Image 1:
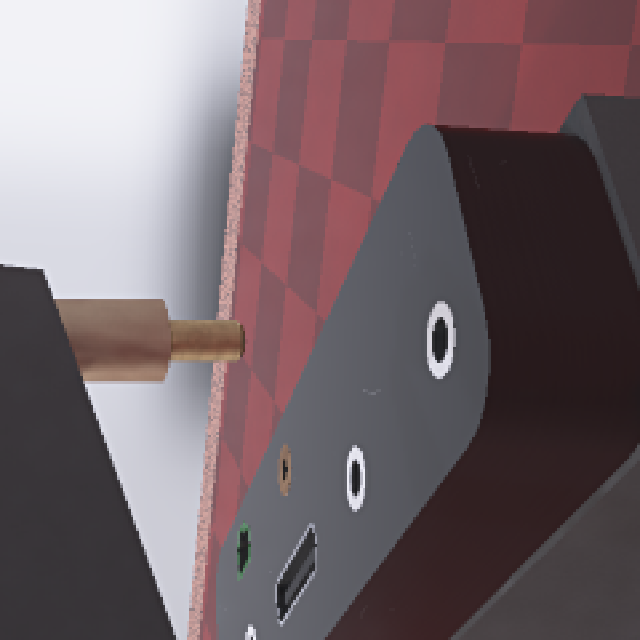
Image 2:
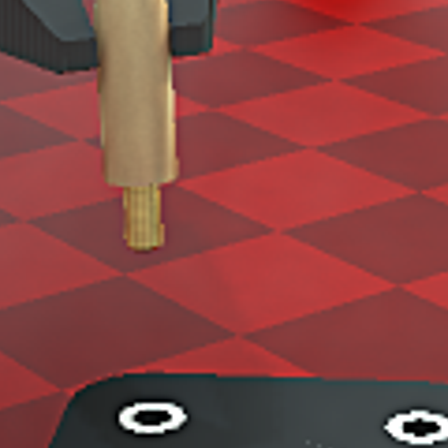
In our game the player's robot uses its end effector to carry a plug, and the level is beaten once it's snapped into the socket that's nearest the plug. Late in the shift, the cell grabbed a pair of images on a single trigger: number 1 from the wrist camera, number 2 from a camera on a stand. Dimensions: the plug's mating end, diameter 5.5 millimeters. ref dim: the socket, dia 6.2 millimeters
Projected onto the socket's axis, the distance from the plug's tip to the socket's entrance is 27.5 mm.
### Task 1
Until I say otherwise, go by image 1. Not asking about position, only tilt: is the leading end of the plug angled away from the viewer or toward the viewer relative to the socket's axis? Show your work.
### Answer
If it were straight, the plug would be seen about 78° from end-on
It's seen about 74° from end-on
Its back end leans 78 - 74 = 4° toward the viewer, so its leading end points away from the viewer
Answer: Away
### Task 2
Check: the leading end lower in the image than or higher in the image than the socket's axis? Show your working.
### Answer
Leading end at (241, 340), socket at (440, 340)
Gap along the axis ≈ 27.5 mm
Pushed straight in, it lands at (444, 352)
Its miss has a component of 12.4 px toward the bottom of the picture
Scale that way ≈ 7.41 px/mm
Offset = 12.4 / 7.41 = 1.7 mm
Answer: Lower
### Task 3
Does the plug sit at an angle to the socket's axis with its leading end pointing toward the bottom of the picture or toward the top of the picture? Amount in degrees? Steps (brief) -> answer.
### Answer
Leading end at (241, 340)
20 mm back along its center line: (94, 340)
If it were straight, that would be at (92, 331)
The difference has a component of 8.8 px toward the bottom of the picture
At about 7.58 px/mm, that's 8.8 / 7.58 = 1.2 mm
Its back end leans asin(1.2 / 20) = 3° that way, so its leading end points toward the top of the picture
Answer: Up, 3°
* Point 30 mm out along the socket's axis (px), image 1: (221, 326)
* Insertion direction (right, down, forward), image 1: [1.00, 0.06, 0.04]
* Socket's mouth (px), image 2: (151, 417)
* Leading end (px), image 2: (144, 248)
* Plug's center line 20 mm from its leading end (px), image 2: (137, 118)
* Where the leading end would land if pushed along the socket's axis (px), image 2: (150, 411)
